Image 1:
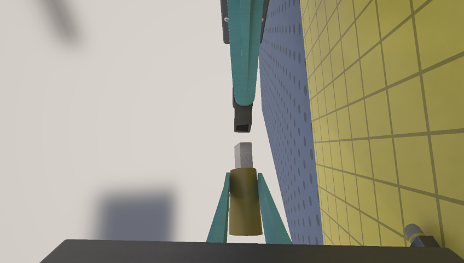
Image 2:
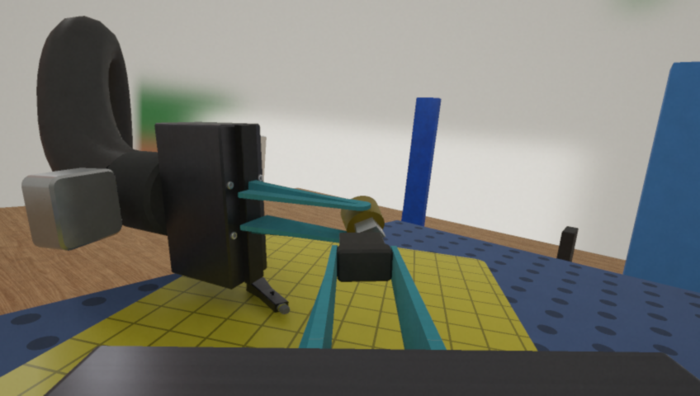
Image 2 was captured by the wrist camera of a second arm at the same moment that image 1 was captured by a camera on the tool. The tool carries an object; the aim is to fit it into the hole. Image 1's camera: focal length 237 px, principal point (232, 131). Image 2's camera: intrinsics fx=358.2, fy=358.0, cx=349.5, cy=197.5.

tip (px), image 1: (242, 144)
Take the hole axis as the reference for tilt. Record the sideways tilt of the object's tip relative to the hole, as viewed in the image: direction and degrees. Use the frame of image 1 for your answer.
Left, 3°
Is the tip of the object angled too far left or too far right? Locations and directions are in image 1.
Too far left
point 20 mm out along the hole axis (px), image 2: (356, 230)
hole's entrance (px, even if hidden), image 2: (359, 243)
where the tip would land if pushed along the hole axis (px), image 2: (371, 242)
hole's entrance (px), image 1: (242, 128)
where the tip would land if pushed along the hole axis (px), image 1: (242, 130)
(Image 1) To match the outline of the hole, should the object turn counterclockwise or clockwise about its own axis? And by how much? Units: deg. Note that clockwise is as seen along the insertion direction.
21° counterclockwise
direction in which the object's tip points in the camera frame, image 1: [-0.02, -0.95, 0.31]
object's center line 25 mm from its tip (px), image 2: (364, 223)
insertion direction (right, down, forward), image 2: [0.05, 0.23, -0.97]
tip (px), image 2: (369, 235)
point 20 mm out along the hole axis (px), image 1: (242, 156)
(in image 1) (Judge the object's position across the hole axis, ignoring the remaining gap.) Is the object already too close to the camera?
No
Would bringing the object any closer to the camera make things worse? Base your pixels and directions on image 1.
No
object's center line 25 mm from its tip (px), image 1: (243, 180)
